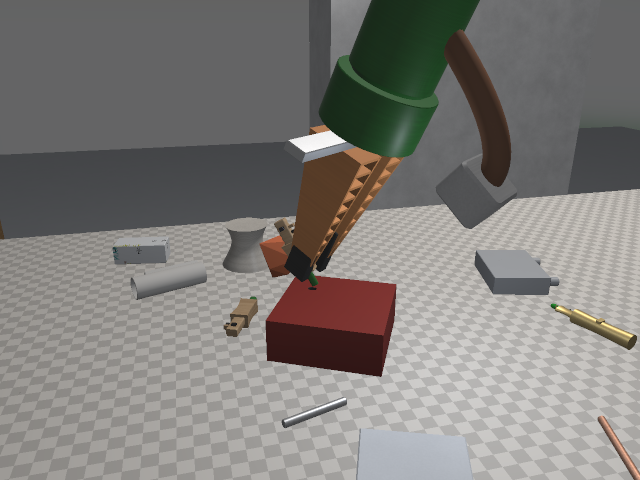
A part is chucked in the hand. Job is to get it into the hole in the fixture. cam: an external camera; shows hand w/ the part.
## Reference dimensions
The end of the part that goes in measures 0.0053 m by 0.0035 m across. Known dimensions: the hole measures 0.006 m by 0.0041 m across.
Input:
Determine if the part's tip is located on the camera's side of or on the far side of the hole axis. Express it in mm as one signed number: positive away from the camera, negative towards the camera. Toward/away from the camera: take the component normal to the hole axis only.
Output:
3.2
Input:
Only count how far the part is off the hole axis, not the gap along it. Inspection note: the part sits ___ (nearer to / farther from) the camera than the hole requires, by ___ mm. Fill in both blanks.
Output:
Farther from, 3.2 mm
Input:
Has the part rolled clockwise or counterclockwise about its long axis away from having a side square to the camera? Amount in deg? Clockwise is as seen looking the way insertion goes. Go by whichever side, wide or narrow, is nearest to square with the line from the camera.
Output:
Unclear from this view: somewhere between 56° clockwise and 6° counterclockwise. A closer look or another angle would help.
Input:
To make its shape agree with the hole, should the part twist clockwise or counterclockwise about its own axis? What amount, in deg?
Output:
Hard to tell from this view: probably between 45° clockwise and 17° counterclockwise. I'd look again from closer, or from another side.
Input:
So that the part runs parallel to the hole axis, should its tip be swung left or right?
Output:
Left
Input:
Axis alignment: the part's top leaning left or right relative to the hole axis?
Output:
Left
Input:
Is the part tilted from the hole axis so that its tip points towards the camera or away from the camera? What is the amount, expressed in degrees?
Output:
Towards, 9°
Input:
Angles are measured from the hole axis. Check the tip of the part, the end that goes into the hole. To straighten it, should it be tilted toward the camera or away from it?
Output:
Away from it
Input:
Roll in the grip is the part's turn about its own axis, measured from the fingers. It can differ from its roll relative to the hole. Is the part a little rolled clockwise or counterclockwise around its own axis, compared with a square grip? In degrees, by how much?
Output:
Unclear from this view: somewhere between 27° clockwise and 35° counterclockwise. I'd look again from closer, or from another side.
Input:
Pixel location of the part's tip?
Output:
(315, 284)
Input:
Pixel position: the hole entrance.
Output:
(312, 288)
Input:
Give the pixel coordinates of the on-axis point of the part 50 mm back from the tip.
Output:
(281, 223)
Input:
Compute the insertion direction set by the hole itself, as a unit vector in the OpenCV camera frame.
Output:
[0.00, 0.93, 0.36]
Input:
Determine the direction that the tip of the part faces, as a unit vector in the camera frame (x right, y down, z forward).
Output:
[0.47, 0.86, 0.19]
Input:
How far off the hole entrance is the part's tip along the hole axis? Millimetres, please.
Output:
1.4 mm
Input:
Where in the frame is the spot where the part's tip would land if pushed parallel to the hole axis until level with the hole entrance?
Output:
(315, 286)
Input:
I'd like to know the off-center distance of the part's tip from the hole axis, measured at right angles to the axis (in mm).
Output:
3.9 mm
